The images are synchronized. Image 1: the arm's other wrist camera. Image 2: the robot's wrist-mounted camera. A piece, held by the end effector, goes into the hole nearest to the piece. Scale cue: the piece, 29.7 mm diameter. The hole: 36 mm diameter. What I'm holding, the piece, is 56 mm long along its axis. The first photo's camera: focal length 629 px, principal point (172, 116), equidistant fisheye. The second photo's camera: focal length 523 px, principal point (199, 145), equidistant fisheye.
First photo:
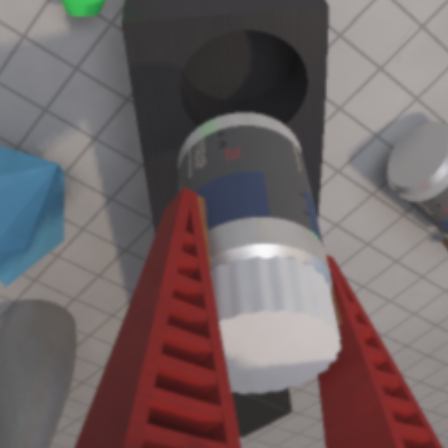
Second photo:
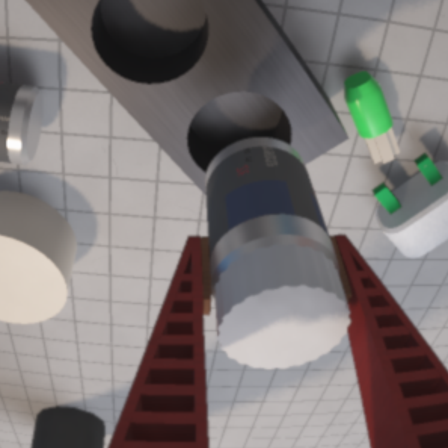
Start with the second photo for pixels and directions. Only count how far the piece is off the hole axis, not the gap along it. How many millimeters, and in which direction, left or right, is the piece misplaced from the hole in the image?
3 mm, right
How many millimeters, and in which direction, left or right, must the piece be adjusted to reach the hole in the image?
3 mm, left
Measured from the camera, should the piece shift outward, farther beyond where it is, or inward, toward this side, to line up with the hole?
Outward
